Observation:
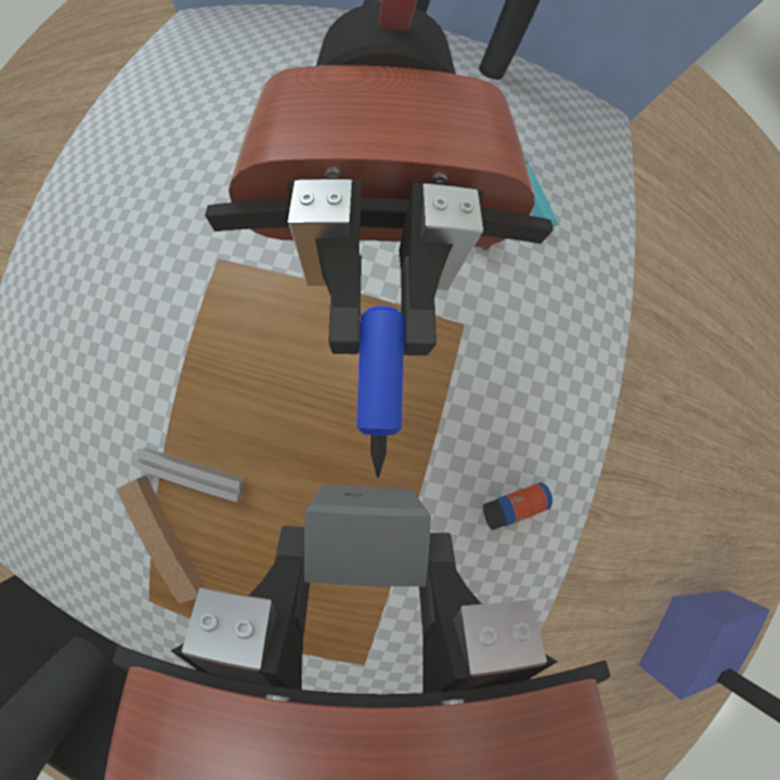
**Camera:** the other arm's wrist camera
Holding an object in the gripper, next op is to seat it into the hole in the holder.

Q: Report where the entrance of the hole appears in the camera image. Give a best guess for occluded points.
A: [353, 494]
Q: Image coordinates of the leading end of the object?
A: [377, 477]
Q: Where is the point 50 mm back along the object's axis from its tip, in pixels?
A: [382, 313]
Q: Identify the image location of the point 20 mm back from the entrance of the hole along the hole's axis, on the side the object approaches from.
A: [356, 429]
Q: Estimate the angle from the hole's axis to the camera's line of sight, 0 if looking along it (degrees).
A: 78 degrees
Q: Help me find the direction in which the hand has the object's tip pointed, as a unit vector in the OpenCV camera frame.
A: [-0.03, 1.00, -0.08]
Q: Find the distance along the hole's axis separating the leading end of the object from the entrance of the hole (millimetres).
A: 6 mm
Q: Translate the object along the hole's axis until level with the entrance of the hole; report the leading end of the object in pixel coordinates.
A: [376, 496]
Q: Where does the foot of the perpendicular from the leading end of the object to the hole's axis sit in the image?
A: [354, 476]
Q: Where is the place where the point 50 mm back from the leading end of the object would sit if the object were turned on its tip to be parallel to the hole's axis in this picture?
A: [386, 314]
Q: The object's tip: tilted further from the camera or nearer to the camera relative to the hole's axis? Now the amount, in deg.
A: 0 degrees
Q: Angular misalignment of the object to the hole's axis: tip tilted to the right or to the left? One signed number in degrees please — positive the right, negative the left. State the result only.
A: +1
